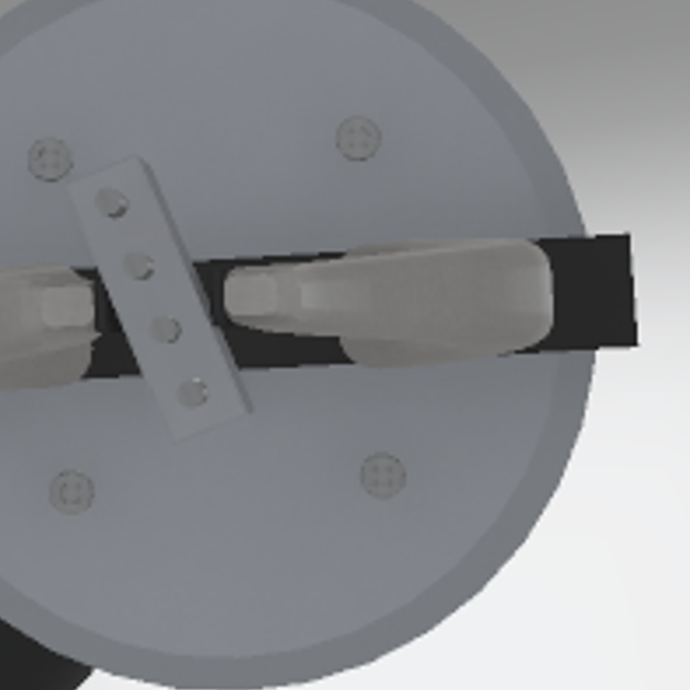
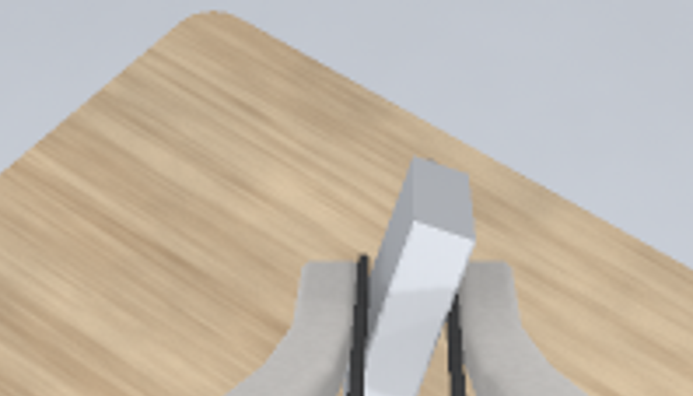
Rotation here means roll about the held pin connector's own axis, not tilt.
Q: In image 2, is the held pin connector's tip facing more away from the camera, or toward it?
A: Away
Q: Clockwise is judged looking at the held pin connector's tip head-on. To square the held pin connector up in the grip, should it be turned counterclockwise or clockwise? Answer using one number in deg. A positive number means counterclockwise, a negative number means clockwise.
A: -19
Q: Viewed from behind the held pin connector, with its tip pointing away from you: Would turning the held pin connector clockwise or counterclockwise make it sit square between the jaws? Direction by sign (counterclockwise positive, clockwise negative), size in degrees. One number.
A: 19
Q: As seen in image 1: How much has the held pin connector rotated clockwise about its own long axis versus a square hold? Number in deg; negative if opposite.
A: -19
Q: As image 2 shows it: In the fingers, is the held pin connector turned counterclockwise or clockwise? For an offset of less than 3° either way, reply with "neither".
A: Clockwise
